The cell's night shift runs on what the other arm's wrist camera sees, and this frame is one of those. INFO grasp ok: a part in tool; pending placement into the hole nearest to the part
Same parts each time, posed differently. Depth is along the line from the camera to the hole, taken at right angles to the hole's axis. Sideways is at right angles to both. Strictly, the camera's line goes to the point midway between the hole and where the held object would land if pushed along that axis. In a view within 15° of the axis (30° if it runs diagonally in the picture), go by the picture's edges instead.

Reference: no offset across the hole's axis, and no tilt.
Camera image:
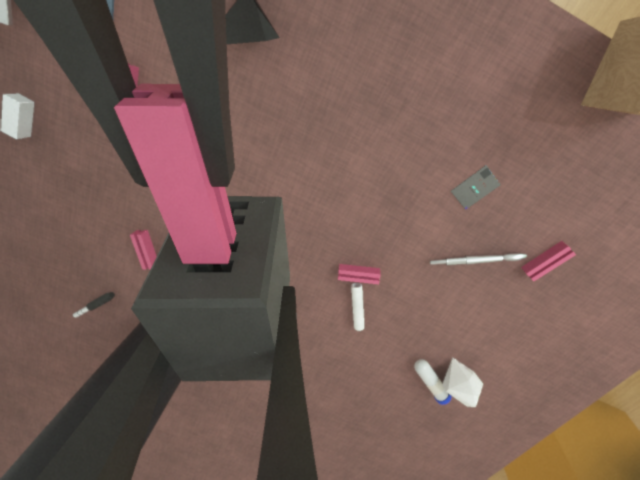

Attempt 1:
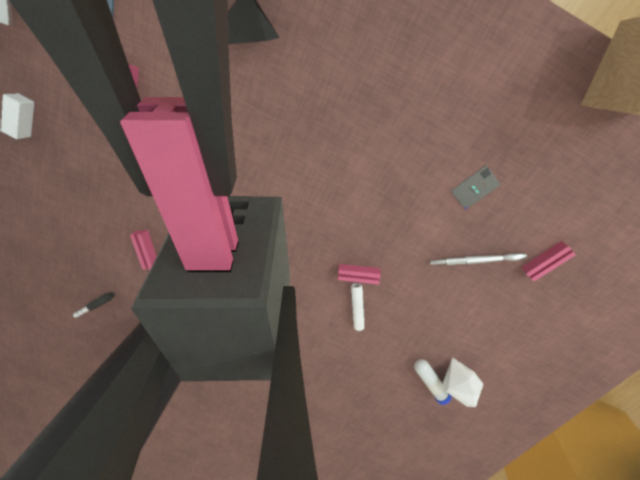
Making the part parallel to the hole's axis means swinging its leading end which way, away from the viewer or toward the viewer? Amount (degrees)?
0 deg
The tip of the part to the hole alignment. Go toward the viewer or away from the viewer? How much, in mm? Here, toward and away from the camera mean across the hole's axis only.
0.0 mm
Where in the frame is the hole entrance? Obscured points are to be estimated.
[213, 256]
